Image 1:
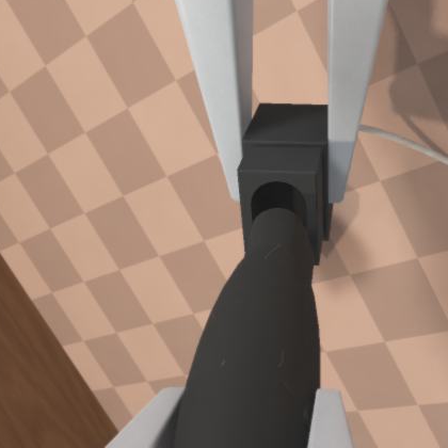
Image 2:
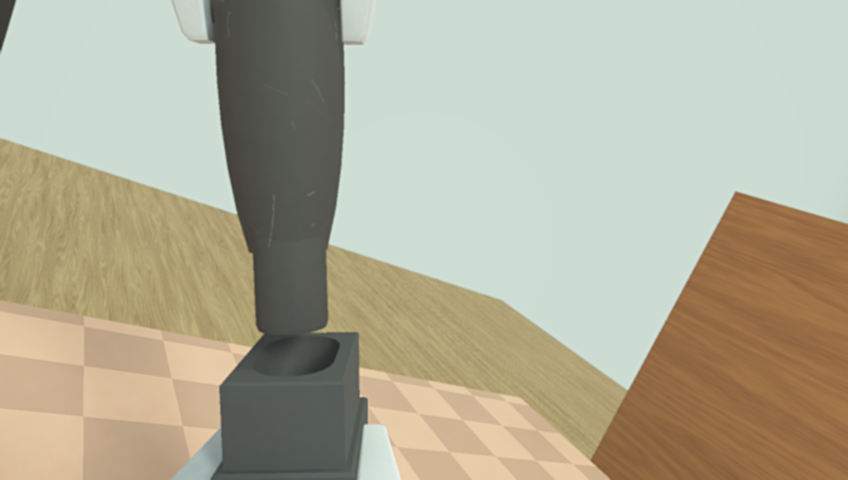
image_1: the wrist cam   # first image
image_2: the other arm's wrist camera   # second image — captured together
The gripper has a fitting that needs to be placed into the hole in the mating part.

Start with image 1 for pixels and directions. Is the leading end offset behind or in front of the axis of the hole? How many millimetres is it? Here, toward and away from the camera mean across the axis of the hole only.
Behind, 2.3 mm
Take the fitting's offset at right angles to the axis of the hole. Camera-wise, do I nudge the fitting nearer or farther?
nearer
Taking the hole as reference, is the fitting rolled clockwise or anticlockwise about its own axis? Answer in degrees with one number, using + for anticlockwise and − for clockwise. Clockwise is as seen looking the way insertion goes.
+15
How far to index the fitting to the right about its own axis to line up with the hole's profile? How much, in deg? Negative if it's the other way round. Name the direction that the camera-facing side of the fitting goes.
+15
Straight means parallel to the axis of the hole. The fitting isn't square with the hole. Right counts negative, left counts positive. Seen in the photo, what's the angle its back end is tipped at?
-2°
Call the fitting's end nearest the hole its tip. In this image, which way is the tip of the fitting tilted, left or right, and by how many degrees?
Left, 2 degrees
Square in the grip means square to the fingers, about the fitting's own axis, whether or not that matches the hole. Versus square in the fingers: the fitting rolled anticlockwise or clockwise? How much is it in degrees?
Anticlockwise, 15 deg
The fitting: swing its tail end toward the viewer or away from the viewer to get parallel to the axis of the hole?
Toward
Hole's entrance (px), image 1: (279, 220)
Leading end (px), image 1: (284, 241)
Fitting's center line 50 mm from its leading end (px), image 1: (253, 411)
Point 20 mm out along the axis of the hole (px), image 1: (266, 267)
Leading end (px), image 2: (291, 322)
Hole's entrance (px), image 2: (298, 353)
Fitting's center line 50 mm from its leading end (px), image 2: (280, 37)
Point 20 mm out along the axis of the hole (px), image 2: (295, 241)
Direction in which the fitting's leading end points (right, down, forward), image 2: [0.02, 1.00, 0.07]
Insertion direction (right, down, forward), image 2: [0.00, 0.99, 0.13]
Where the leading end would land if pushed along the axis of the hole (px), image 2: (292, 348)
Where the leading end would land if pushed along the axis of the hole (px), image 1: (286, 230)
